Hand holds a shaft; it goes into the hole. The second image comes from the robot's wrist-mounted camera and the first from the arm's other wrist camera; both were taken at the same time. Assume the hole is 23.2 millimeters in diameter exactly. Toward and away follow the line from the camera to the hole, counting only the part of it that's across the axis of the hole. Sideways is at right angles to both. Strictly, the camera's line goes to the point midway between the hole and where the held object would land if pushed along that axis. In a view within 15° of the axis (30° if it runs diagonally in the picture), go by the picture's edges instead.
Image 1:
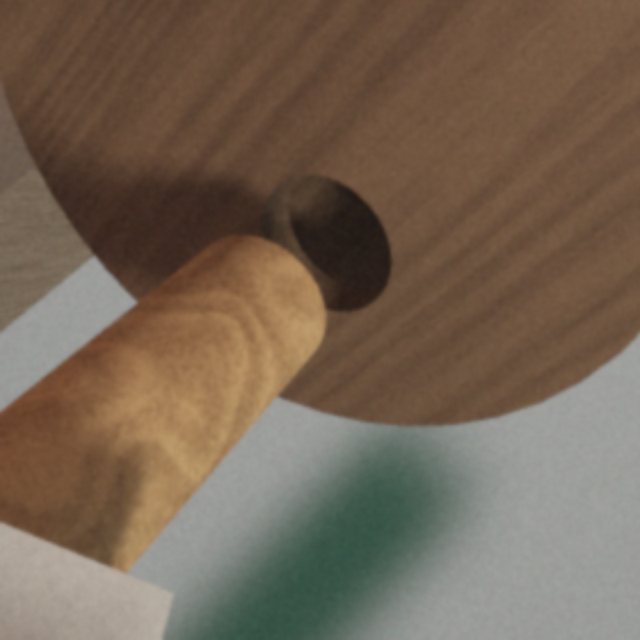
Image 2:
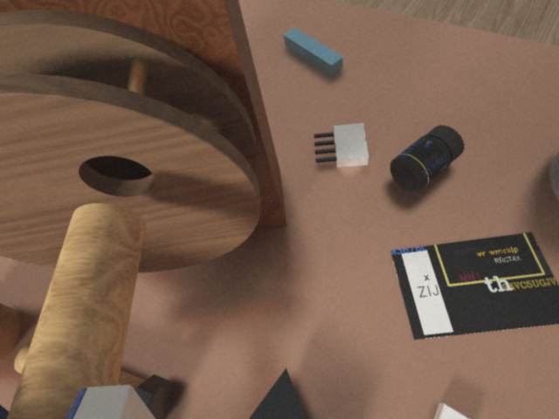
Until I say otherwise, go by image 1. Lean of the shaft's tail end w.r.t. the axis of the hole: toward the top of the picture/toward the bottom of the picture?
Down
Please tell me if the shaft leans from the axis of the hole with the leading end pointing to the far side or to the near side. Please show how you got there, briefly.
If it were straight, the shaft would be seen about 48° from end-on
It's seen about 46° from end-on
Its tail end leans 48 - 46 = 2° to the near side, so its leading end points to the far side
Answer: Far side
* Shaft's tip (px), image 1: (258, 301)
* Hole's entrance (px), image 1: (324, 244)
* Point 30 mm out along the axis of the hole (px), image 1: (192, 352)
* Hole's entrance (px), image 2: (118, 178)
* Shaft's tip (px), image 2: (110, 221)
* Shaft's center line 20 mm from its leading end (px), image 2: (95, 283)
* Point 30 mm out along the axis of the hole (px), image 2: (104, 262)
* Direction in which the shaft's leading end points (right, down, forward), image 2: [-0.06, -0.83, 0.55]
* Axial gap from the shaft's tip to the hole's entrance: 16.8 mm
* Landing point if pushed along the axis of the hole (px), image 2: (118, 177)
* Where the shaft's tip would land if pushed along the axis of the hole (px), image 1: (325, 246)
